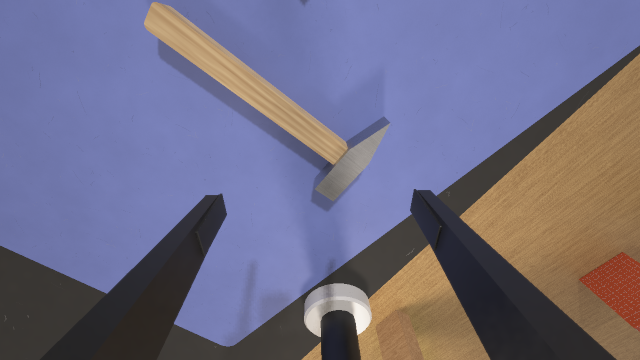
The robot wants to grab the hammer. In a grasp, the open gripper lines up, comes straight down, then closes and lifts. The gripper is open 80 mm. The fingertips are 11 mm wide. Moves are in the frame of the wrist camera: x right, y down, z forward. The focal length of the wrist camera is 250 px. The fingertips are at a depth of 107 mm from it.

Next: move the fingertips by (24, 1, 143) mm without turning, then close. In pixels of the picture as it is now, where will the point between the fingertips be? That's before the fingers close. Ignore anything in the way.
(343, 190)

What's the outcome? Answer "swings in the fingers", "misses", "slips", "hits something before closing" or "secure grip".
slips
